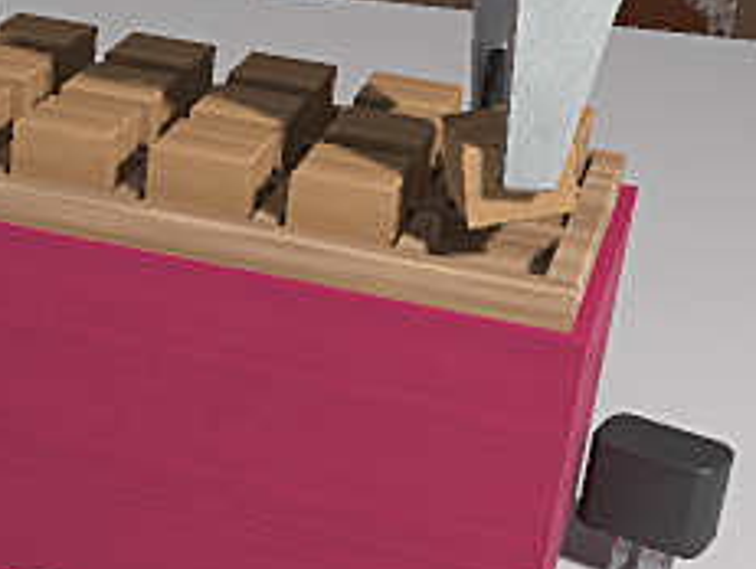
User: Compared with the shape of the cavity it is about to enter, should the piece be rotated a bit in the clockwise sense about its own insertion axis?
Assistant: Yes
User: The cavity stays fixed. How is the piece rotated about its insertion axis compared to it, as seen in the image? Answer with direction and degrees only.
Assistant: counterclockwise 21 degrees
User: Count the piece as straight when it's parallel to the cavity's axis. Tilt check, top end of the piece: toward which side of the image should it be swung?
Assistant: Right
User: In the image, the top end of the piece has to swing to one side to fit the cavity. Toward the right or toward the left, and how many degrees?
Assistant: Toward the right, 12°
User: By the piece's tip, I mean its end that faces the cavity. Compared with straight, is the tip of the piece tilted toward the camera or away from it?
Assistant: The tip is tilted 5° away from the camera.
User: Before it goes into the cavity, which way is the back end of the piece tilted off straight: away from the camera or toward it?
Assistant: The back end is tilted 5° toward the camera.
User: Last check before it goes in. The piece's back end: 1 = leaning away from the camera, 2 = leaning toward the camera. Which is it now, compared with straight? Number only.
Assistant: 2
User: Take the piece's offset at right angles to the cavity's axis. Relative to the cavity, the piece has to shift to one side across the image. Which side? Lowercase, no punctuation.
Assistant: left
